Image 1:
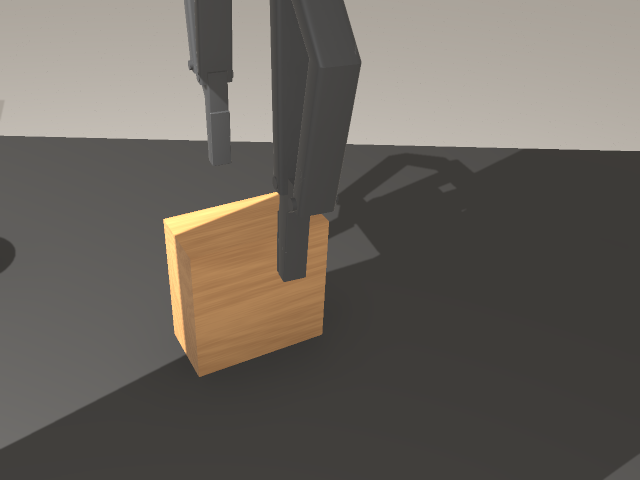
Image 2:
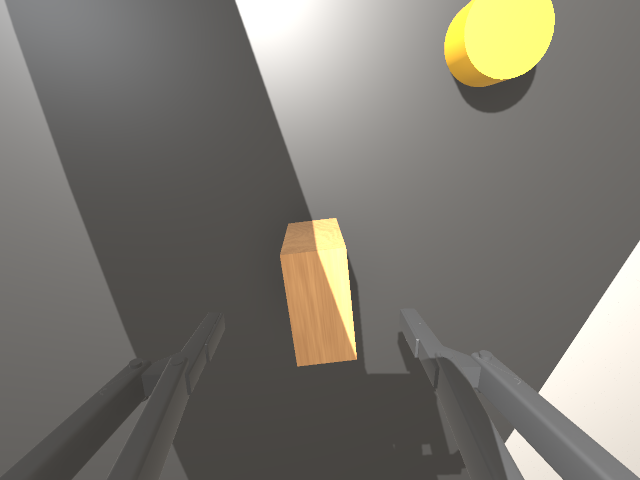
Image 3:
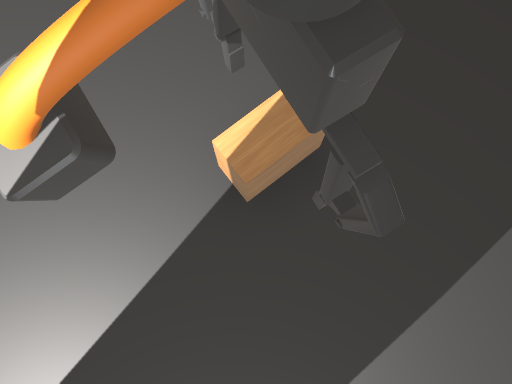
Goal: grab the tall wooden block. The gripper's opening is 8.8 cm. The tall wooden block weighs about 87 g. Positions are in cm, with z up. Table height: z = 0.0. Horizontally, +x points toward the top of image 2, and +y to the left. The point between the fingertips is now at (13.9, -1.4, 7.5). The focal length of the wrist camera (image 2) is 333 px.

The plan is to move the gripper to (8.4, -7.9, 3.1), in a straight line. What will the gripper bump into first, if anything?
The tall wooden block

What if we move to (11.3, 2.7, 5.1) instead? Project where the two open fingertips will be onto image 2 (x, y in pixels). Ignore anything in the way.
(167, 340) and (317, 337)

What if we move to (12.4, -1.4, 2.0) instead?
(245, 298) and (376, 296)

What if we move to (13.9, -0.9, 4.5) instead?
(227, 295) and (377, 292)

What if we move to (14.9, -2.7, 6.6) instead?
(253, 293) and (422, 290)
